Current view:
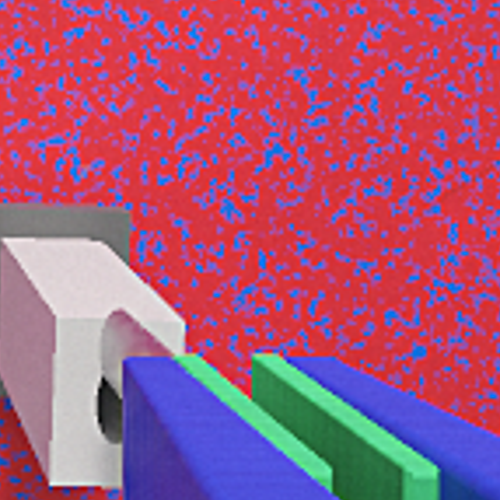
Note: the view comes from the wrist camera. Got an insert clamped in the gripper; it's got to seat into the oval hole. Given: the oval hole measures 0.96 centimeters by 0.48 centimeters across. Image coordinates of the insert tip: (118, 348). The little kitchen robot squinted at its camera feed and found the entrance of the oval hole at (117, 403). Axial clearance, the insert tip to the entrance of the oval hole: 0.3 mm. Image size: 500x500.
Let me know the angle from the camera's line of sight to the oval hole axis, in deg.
20 deg
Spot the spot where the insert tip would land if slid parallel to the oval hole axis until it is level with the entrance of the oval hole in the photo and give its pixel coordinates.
(118, 347)
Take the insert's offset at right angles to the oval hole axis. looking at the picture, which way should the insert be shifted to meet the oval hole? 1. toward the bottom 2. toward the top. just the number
1
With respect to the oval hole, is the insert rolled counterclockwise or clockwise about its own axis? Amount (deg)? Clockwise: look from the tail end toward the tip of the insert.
counterclockwise, 2 deg
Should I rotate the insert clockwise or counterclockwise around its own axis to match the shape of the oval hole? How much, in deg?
clockwise, 2 deg
